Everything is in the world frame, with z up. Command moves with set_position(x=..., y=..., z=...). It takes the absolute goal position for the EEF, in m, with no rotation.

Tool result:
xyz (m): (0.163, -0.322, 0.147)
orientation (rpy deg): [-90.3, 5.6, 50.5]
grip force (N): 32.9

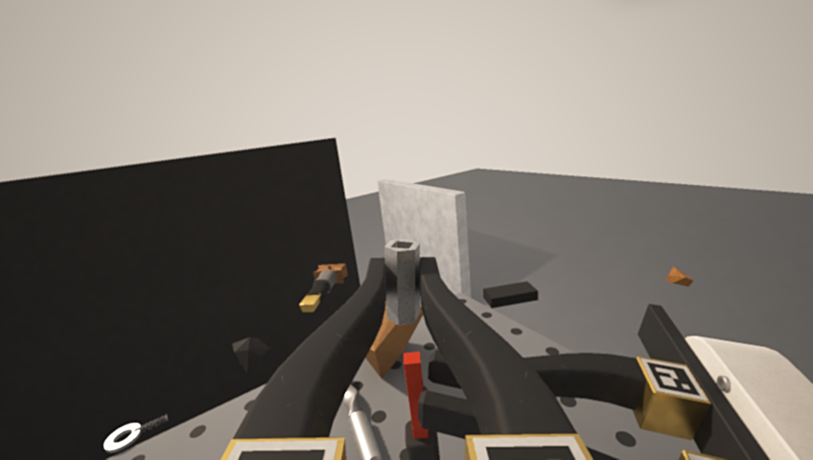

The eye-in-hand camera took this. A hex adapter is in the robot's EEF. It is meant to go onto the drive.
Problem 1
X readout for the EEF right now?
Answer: 0.163
